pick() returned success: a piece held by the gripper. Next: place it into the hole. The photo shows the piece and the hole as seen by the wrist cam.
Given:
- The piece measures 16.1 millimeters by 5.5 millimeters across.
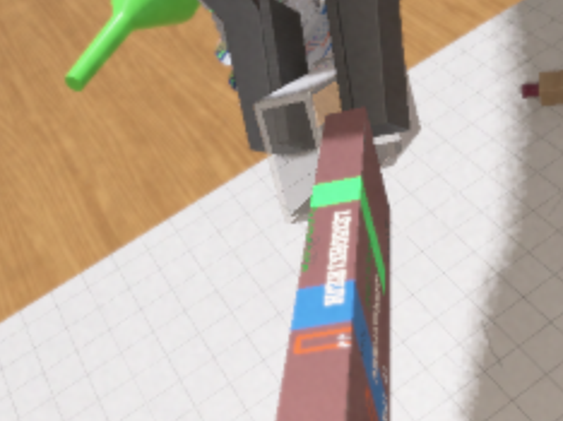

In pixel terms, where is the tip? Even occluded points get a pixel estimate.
[359, 160]
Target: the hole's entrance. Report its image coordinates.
[296, 159]
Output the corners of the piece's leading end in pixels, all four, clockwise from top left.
[333, 116], [361, 111], [383, 203], [357, 207]
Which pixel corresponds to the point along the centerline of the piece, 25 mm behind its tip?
[352, 258]
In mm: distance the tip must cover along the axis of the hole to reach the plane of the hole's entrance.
15.8 mm
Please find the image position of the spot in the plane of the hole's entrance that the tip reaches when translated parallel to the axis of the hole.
[384, 134]
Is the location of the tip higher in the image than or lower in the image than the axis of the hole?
Higher
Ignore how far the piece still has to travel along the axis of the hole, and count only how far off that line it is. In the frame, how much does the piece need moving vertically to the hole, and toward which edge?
5.0 mm, toward the bottom edge
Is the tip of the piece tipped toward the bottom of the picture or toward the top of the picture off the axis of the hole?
Up
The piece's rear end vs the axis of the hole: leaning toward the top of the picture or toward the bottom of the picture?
Down
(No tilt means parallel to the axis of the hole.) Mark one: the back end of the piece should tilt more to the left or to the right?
left
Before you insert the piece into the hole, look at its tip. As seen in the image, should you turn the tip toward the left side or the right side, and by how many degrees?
The right side, 12 degrees
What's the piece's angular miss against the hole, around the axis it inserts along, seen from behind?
3 degrees clockwise
